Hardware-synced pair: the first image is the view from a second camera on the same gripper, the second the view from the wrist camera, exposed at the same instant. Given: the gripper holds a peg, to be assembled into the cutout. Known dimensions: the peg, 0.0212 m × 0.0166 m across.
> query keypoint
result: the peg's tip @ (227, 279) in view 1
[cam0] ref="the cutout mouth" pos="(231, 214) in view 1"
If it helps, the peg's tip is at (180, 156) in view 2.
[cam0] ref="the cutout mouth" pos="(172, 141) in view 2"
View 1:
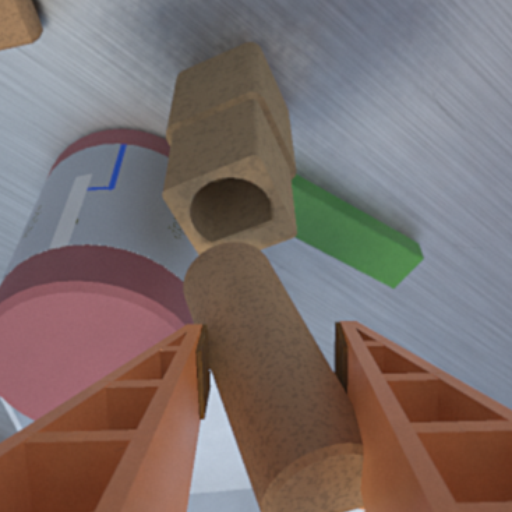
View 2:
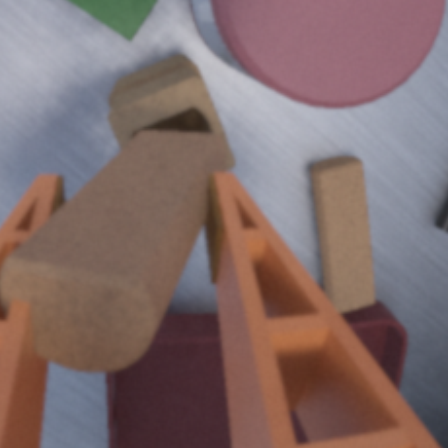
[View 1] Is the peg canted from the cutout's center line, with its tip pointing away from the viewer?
Yes

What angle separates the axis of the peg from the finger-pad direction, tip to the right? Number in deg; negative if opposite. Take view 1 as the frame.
-17

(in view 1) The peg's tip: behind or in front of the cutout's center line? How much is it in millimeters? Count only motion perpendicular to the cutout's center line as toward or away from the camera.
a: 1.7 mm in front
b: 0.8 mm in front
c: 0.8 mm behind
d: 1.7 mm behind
d

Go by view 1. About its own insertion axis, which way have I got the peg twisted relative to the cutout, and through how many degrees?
Clockwise, through 22 degrees.

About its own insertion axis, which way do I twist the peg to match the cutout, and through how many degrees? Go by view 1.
Counterclockwise, through 22 degrees.

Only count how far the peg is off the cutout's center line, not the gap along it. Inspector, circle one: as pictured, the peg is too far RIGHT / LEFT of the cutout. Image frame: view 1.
Left

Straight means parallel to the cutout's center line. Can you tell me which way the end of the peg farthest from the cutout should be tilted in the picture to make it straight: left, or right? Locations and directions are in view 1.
Left
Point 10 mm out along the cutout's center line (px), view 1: (231, 237)
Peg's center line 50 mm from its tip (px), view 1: (298, 432)
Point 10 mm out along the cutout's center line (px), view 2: (174, 149)
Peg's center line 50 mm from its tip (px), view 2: (107, 262)
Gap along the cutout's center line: 24.5 mm
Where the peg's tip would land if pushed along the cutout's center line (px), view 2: (175, 135)
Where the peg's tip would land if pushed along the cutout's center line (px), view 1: (228, 220)

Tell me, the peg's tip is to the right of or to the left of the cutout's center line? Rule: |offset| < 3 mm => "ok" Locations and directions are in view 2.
ok

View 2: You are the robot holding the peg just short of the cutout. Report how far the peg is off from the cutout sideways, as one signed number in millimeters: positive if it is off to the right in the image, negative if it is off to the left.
+0.8 mm
